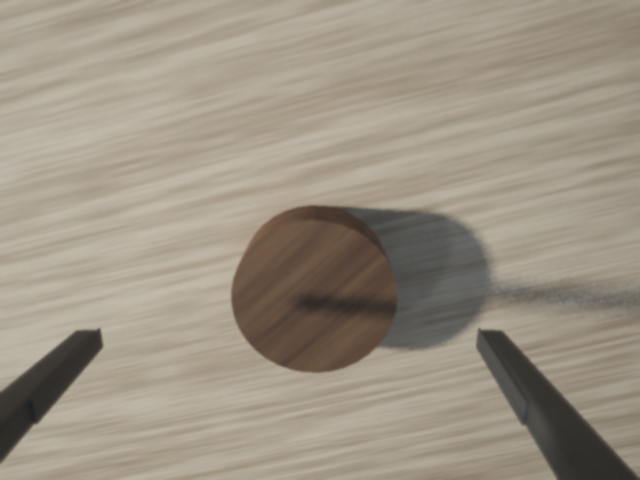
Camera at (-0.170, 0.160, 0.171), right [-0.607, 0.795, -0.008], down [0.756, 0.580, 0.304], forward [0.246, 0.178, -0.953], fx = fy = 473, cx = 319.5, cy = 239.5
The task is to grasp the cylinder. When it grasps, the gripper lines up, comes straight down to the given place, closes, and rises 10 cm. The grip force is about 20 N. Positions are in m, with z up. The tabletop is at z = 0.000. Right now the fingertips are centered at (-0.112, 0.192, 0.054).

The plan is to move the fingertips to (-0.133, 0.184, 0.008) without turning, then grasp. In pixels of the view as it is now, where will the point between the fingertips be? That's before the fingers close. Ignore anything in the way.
(313, 217)

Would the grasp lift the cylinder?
No

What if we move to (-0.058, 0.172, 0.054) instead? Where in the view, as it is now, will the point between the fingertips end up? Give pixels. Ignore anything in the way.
(128, 426)

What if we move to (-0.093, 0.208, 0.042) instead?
(297, 388)

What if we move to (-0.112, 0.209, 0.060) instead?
(337, 381)

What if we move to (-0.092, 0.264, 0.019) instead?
(413, 428)

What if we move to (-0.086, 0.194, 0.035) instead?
(251, 367)

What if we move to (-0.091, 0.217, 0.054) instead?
(315, 430)
